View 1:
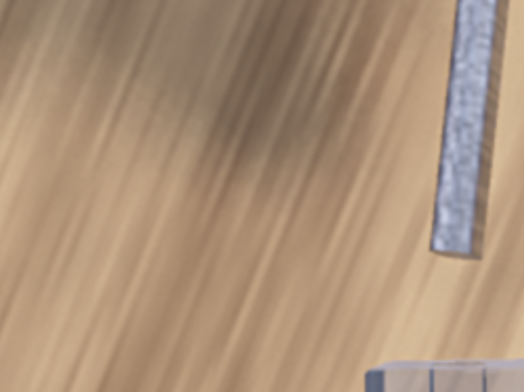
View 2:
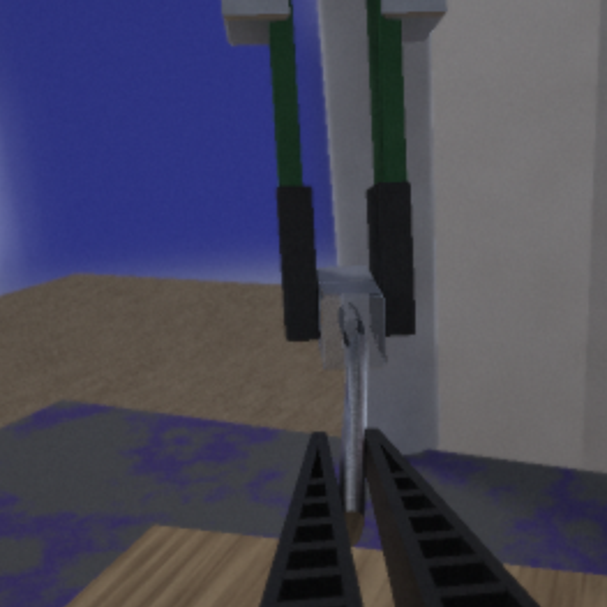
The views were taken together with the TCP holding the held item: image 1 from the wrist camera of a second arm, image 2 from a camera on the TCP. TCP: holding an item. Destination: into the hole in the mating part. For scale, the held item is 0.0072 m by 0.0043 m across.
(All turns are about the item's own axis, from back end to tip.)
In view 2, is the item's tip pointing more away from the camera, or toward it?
away

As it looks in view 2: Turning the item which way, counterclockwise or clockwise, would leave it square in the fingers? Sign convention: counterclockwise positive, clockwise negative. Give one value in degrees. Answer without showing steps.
+16

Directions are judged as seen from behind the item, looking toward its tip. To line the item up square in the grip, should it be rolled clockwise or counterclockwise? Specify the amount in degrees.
counterclockwise, 16 degrees
